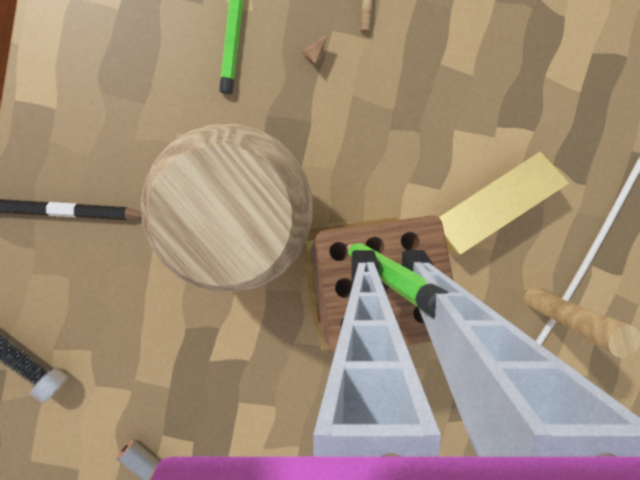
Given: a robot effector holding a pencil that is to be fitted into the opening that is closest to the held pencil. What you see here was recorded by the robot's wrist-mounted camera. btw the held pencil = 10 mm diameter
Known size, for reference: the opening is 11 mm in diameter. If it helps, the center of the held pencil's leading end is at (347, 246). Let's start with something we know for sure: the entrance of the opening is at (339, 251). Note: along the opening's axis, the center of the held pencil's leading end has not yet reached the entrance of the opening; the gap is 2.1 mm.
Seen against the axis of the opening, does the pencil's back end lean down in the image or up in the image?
Down
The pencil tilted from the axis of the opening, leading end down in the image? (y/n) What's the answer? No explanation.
No
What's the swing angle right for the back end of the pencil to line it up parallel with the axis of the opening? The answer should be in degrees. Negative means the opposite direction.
-9
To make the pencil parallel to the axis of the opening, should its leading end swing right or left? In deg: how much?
Right, 9°
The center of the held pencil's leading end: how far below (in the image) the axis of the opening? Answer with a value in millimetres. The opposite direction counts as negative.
-2.9
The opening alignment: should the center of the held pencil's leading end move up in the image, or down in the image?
Down
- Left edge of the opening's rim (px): (329, 251)
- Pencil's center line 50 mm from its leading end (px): (378, 265)
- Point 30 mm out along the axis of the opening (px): (345, 245)
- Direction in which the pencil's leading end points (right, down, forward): [-0.23, -0.16, 0.96]
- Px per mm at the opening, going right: 1.8
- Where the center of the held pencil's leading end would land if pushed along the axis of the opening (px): (347, 246)
